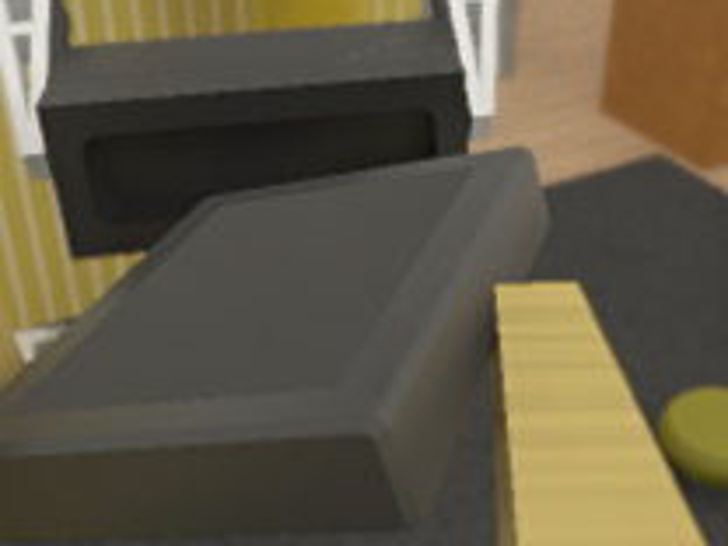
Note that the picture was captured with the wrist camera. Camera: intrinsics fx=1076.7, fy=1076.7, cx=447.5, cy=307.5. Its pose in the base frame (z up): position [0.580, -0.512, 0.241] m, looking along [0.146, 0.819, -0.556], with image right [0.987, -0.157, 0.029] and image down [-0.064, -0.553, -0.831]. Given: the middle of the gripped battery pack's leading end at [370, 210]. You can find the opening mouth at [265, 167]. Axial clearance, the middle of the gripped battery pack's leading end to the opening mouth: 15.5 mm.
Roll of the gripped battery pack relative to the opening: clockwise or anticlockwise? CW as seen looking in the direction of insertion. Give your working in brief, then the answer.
Across its leading end, its midline runs from [359, 176] to [381, 243]
Matched to the opening, that would run from [368, 176] to [373, 243]
So it's rolled about 14° anticlockwise
So: Anticlockwise
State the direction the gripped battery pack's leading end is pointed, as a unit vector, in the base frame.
[0.42, 0.91, -0.03]
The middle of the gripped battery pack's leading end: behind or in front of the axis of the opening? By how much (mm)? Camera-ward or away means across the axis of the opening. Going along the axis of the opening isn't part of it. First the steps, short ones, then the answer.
Leading end at [370, 210], opening at [265, 167]
Gap along the axis ≈ 15.5 mm
Pushed straight in, it lands at [359, 163]
Its miss has a component of 6.9 px away from the viewer
Scale that way ≈ 6.98 px/mm
Offset = 6.9 / 6.98 = 1.0 mm
So: 1.0 mm behind
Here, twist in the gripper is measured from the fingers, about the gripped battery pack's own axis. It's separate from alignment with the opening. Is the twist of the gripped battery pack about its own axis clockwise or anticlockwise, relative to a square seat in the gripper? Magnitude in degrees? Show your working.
Across its leading end, its midline runs from [359, 176] to [381, 243]
Square in the fingers, that would run from [369, 176] to [372, 243]
So it's rolled about 16° anticlockwise
So: 16° anticlockwise
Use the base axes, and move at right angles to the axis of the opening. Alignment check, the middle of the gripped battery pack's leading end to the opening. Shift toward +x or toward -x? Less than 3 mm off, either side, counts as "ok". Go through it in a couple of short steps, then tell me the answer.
Move to the right ≈ -12.4 mm, along [1.00, 0.01, 0.08]
Move away from the viewer ≈ -1.0 mm, along [0.08, -0.07, -0.99]
x: -12.4 × 1.0 + -1.0 × 0.08 = -12.5 mm
So: -x
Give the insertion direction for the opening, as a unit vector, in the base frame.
[0.00, 1.00, -0.07]
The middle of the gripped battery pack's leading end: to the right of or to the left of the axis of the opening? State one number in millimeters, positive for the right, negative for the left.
12.4
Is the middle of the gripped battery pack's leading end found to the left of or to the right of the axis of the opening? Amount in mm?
12.4 mm right
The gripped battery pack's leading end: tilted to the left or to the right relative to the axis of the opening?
Right
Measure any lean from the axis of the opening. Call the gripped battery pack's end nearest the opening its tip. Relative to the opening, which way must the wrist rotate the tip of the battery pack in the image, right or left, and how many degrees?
Left, 25 degrees
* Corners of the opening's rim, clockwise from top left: [77, 137], [435, 106], [438, 195], [97, 228]
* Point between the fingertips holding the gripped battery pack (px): [253, 328]
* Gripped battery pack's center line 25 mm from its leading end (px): [291, 314]
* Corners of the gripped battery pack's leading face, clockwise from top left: [210, 201], [526, 149], [545, 221], [236, 263]
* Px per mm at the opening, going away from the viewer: 7.0
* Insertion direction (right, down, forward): [-0.16, -0.49, 0.86]
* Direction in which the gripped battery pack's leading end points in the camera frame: [0.27, -0.50, 0.82]
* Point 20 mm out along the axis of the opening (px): [268, 232]
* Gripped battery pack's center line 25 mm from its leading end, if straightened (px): [394, 311]
